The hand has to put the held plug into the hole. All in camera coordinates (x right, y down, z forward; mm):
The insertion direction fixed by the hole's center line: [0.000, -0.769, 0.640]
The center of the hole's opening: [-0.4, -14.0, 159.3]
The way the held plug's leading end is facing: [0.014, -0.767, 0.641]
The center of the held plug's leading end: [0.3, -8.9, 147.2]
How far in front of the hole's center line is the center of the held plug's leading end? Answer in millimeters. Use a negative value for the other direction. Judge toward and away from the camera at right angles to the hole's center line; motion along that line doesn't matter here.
6.0
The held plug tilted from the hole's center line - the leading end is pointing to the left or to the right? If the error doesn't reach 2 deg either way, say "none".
none
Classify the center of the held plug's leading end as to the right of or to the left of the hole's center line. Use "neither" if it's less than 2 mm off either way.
neither
